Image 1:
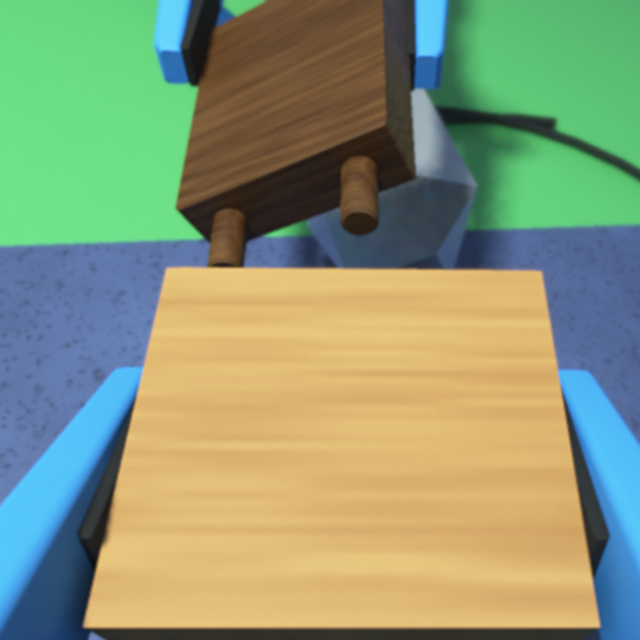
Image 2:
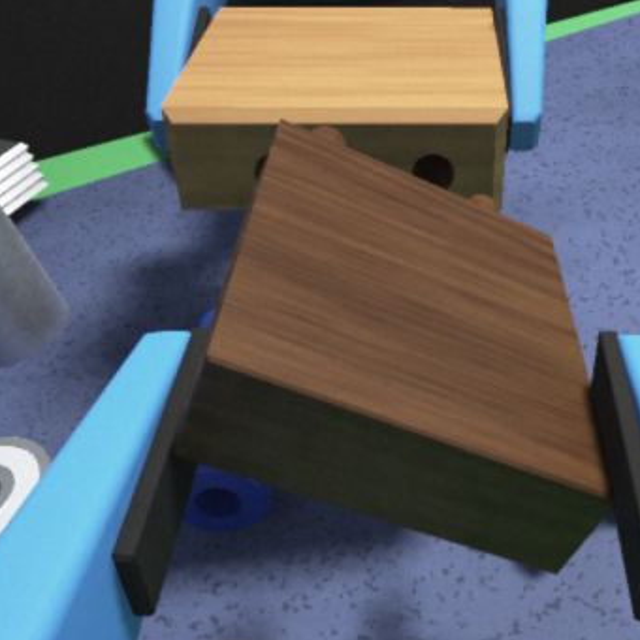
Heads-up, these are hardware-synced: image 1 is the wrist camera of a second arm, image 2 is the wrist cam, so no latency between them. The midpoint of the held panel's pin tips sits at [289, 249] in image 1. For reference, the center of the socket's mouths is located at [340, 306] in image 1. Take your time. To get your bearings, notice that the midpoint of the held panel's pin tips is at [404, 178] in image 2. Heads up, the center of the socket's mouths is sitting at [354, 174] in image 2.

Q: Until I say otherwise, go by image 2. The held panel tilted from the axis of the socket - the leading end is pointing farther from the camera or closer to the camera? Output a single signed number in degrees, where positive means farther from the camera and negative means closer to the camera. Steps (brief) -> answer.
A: If it were straight, the held panel would be seen about 26° from end-on
It's seen about 24° from end-on
Its tail end leans 26 - 24 = 2° closer to the camera, so its leading end points farther from the camera
Final answer: 2
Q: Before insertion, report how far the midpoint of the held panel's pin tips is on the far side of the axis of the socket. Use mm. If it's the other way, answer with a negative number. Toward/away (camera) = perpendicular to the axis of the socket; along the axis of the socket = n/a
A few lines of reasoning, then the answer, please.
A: Image 2: leading end at [404, 178], socket at [354, 174]
Image 1: leading end at [289, 249], socket at [340, 306]
Let g be the gap along the axis, d the offset away from image 2's camera, and s the offset to the right in image 2
s ≈ 8.9 mm
In image 2 it looks -0.7 mm out along the axis: 0.44 g + 0.89 d - 0.05 s = -0.7
In image 1 it looks 9.8 mm out along the axis: 0.76 g - 0.63 d - 0.13 s = 9.8
Solving: g = 10.1 mm, d = -5.3 mm
Final answer: -5.3
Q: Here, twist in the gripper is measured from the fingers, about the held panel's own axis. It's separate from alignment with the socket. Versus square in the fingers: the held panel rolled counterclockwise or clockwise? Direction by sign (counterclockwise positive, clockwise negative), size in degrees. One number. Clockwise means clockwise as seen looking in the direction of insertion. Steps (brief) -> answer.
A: Across its leading end, its midline runs from [307, 136] to [495, 218]
Square in the fingers, that would run from [301, 179] to [507, 178]
So it's rolled about 25° clockwise
Final answer: -25
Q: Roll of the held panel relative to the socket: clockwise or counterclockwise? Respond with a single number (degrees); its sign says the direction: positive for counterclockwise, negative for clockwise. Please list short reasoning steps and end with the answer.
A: Across its leading end, its midline runs from [307, 136] to [495, 218]
Matched to the socket, that would run from [301, 179] to [507, 178]
So it's rolled about 25° clockwise
Final answer: -25
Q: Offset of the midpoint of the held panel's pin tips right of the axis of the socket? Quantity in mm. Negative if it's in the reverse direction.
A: 8.9
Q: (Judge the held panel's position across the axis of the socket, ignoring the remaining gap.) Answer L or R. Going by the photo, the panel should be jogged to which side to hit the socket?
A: L
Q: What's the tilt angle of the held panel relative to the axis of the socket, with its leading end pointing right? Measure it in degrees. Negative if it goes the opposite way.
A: -1
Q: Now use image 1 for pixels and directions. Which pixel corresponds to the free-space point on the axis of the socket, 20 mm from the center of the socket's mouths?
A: [344, 228]
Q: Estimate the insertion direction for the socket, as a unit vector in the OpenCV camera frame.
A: [0.00, 0.86, -0.51]
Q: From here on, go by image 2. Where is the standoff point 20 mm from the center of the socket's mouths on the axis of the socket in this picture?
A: [346, 228]
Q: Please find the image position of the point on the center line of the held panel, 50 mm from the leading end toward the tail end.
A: [402, 346]
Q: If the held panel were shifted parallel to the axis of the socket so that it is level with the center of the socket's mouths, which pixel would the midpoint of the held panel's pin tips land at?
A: [405, 153]
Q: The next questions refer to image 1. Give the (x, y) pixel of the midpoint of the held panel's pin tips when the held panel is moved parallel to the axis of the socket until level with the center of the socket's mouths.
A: [284, 291]
